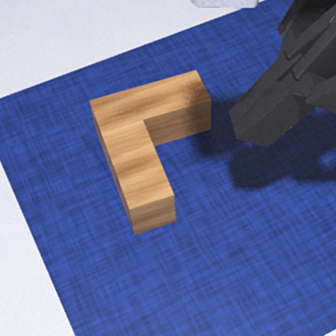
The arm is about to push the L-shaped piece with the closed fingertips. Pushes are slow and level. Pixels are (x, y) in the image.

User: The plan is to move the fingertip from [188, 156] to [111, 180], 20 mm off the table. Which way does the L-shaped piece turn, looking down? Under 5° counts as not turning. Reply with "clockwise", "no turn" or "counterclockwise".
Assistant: clockwise
